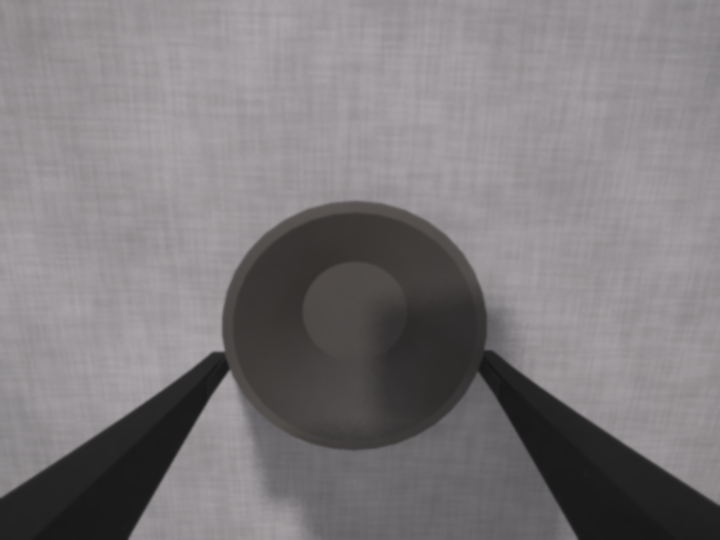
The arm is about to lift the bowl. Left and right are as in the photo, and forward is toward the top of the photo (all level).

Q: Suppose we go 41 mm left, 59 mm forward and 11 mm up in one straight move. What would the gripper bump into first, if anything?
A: The bowl
